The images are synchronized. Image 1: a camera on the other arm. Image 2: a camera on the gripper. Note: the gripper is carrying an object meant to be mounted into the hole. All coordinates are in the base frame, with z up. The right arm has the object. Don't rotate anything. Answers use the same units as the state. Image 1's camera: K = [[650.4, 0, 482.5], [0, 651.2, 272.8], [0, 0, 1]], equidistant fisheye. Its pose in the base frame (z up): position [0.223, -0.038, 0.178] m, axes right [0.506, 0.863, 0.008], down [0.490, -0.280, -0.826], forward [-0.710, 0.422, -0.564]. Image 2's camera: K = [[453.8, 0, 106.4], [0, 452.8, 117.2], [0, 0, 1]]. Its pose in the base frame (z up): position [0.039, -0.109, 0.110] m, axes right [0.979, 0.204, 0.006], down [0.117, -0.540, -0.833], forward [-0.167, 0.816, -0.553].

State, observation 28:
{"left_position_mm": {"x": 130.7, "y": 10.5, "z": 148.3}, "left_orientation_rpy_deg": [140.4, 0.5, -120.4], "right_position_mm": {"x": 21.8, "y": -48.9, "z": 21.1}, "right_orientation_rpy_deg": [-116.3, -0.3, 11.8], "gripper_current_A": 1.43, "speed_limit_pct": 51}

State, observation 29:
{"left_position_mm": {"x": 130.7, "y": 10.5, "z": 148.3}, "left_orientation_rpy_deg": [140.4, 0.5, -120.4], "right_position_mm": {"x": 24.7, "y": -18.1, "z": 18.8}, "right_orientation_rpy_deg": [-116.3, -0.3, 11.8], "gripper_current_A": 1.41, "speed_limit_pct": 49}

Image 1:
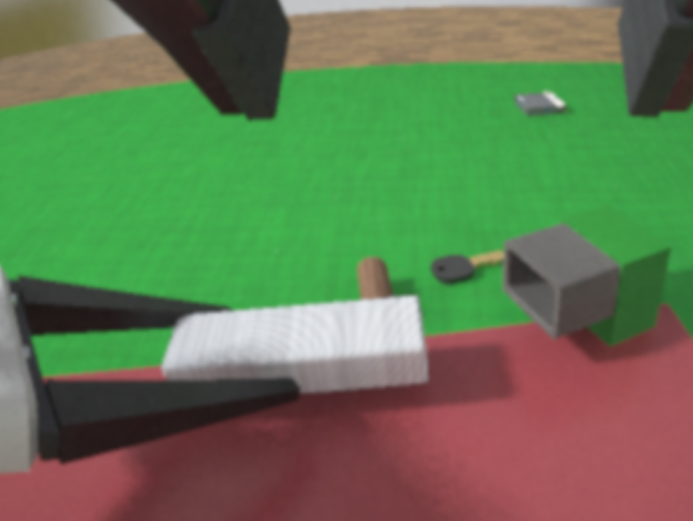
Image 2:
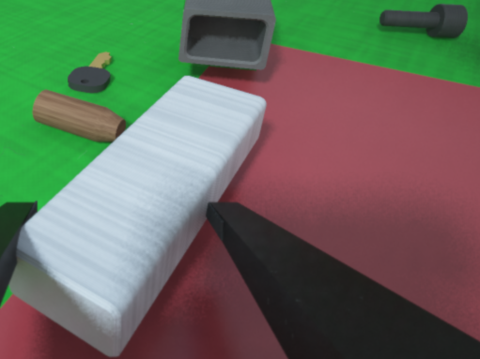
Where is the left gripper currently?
{"x": 130.7, "y": 10.5, "z": 148.3}
